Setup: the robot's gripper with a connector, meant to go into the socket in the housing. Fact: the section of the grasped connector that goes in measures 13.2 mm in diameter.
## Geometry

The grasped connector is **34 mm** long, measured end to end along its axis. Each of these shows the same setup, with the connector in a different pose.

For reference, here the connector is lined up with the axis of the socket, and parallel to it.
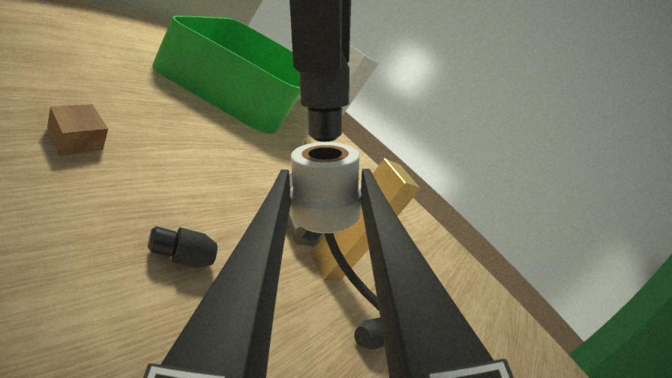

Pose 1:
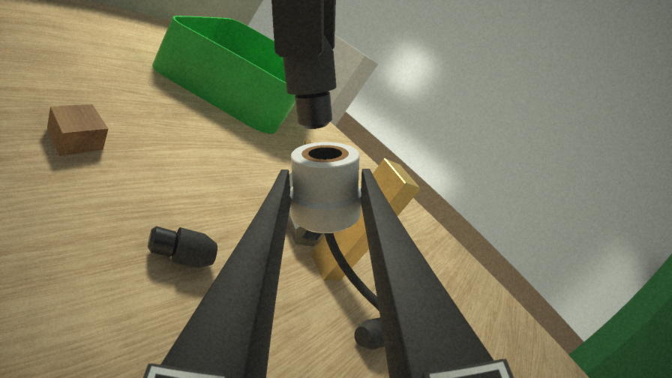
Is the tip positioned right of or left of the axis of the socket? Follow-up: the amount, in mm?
Left, 4 mm
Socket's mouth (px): (325, 153)
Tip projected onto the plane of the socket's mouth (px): (316, 154)
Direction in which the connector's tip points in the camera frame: [0.08, 0.88, 0.47]
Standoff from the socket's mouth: 12 mm

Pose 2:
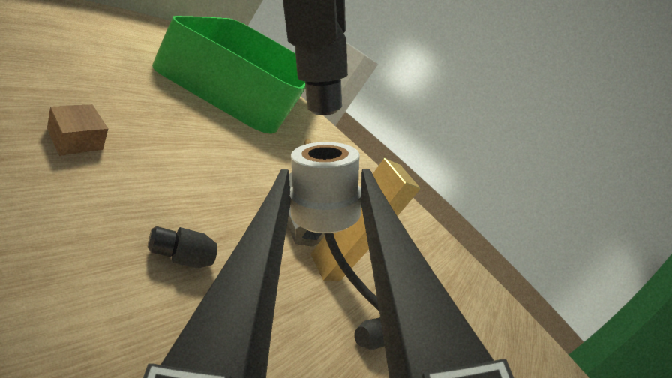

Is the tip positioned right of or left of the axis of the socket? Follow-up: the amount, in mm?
0 mm
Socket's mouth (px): (325, 153)
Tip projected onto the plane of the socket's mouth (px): (325, 153)
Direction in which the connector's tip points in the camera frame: [0.05, 0.83, 0.55]
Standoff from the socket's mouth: 17 mm

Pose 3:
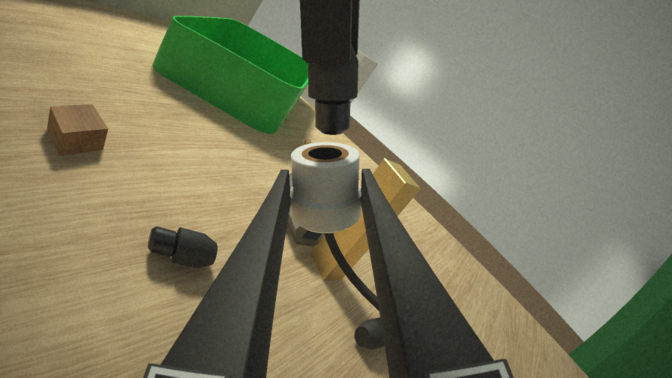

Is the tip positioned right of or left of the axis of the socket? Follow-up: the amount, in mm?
Right, 3 mm
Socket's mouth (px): (325, 153)
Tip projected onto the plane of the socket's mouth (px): (332, 153)
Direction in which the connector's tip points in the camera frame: [-0.01, 0.88, 0.48]
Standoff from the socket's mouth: 9 mm

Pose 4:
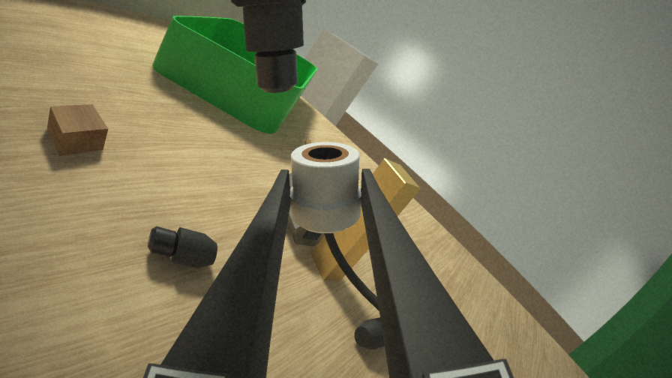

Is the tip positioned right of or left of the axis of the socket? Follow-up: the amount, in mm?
Left, 16 mm
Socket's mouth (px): (325, 153)
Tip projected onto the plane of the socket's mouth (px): (282, 169)
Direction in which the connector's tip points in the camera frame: [0.01, 0.84, 0.54]
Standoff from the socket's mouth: 29 mm

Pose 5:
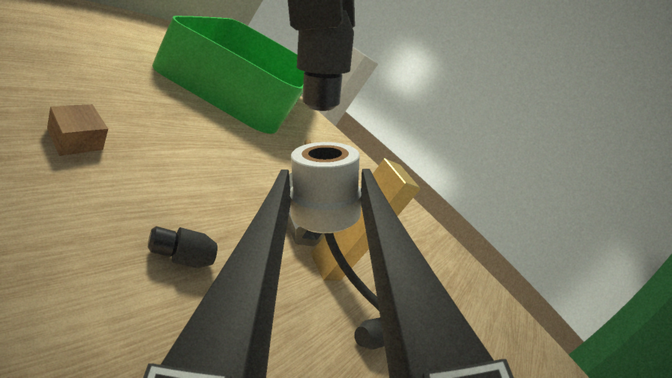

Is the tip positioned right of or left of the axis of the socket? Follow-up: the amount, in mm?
Left, 1 mm
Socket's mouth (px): (325, 153)
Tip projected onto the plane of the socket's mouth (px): (321, 160)
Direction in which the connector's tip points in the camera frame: [-0.08, 0.84, 0.54]
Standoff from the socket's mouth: 21 mm

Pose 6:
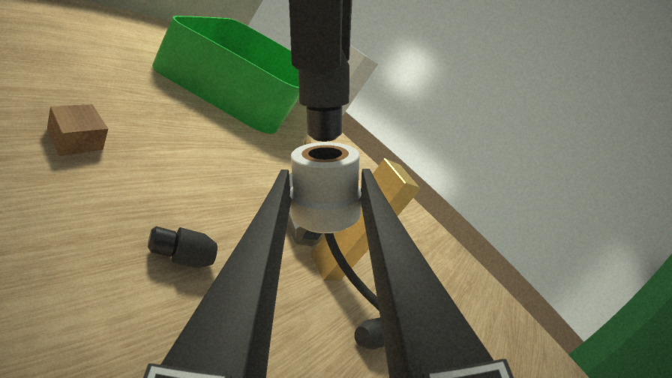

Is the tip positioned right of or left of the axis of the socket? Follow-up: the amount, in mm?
0 mm
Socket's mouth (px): (325, 153)
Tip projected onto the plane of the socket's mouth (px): (324, 155)
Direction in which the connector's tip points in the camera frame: [0.00, 0.88, 0.48]
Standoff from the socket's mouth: 8 mm
